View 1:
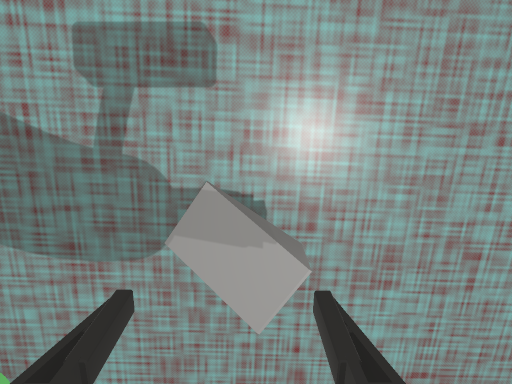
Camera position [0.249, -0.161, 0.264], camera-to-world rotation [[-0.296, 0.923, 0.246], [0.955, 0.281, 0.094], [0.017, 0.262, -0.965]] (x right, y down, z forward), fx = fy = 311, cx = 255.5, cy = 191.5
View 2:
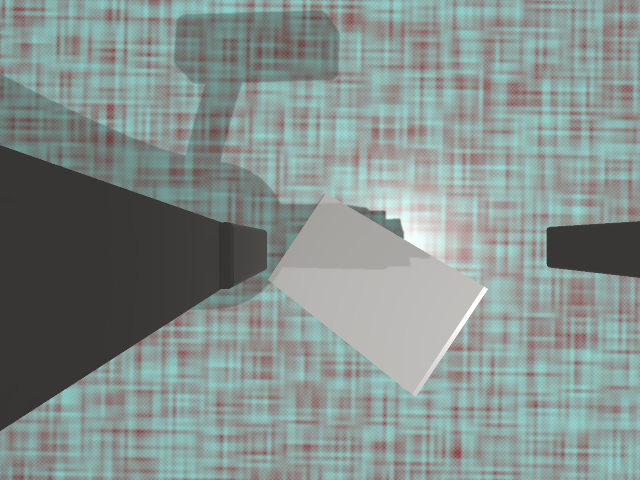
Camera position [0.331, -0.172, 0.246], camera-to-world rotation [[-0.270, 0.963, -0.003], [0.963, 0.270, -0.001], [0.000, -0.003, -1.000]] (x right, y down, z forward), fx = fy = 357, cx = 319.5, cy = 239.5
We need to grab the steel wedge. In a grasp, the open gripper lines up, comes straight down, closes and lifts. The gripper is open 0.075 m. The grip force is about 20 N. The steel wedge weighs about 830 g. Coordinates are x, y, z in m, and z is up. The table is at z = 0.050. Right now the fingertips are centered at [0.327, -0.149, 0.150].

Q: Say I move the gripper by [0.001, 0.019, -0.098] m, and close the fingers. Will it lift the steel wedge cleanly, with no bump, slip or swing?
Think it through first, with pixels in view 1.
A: Open fingertips: [207, 227] and [310, 228]
Their height above the table: 0.002 m
Way in: a finger hits the steel wedge at [204, 239].
Answer: No
